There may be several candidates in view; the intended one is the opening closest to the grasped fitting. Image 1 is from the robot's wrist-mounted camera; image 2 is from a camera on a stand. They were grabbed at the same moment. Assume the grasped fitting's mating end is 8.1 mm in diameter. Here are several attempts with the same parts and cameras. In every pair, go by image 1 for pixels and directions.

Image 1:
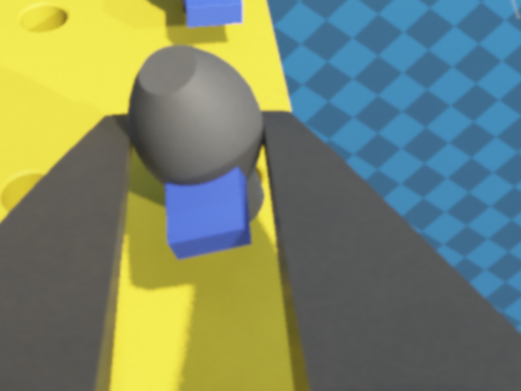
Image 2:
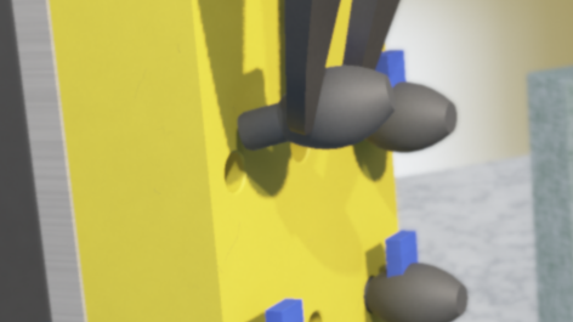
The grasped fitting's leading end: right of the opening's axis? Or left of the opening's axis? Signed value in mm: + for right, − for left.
0.7
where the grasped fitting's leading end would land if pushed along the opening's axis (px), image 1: [238, 218]
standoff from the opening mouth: 2.7 mm

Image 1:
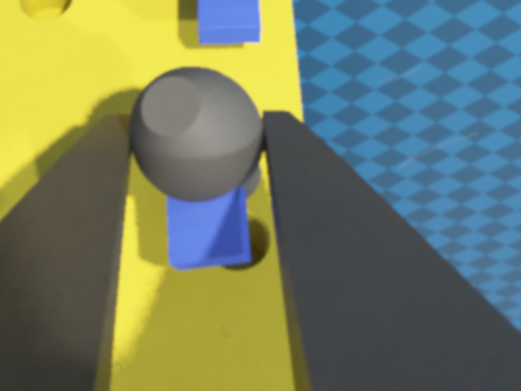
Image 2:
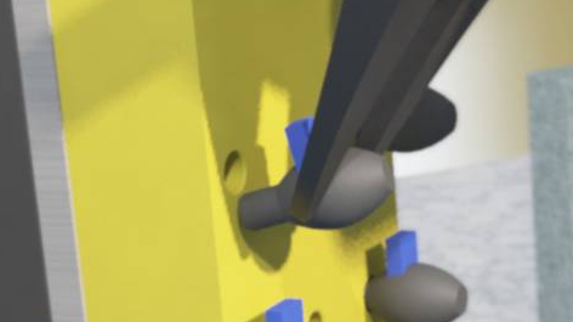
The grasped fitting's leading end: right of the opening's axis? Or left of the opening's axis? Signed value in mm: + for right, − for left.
-0.5
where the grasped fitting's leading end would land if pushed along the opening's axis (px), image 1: [234, 181]
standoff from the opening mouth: 1.4 mm
